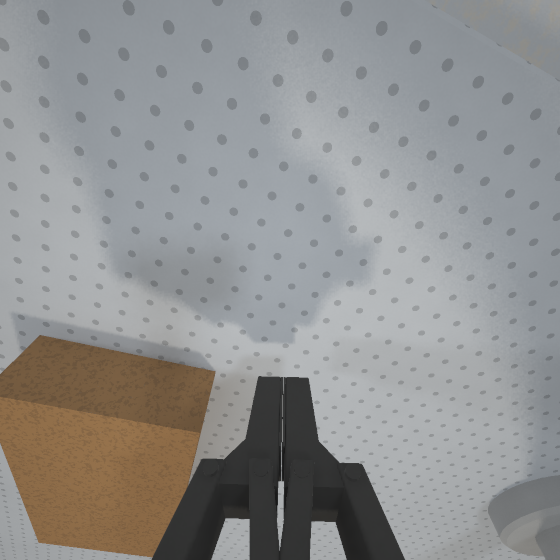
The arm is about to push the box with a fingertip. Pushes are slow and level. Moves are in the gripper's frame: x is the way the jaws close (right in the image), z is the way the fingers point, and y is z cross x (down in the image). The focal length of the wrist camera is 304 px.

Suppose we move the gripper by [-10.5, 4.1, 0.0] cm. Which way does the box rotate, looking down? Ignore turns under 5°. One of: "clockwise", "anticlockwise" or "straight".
anticlockwise

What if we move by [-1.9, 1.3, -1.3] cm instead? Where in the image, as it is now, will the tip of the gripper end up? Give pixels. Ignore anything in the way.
[235, 440]

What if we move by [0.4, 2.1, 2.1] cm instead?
[291, 387]

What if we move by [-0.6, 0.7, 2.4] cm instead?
[272, 364]

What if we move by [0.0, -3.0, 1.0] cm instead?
[284, 326]

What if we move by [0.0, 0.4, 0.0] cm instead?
[282, 401]
